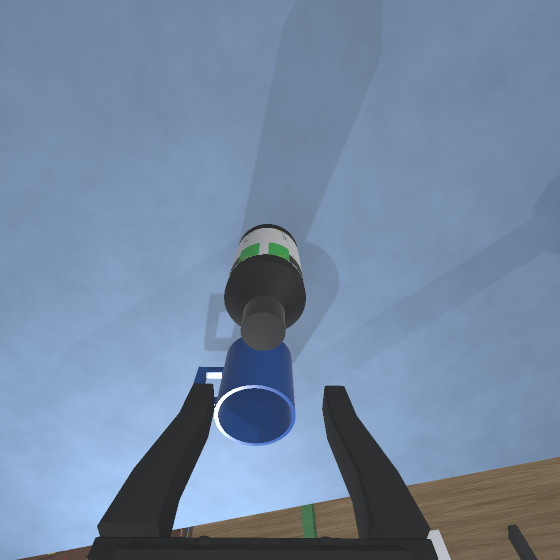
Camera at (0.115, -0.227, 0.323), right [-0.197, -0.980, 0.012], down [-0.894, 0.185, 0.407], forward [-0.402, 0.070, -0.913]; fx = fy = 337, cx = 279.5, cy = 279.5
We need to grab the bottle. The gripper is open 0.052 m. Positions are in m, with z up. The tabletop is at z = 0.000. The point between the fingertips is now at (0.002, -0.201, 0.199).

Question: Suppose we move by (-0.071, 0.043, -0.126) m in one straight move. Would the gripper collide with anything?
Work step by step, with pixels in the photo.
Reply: Path of the gripper's tip: (268, 397) to (241, 362)
Height above the table: 0.199 m to 0.073 m
Nothing is in the way.
Answer: No.
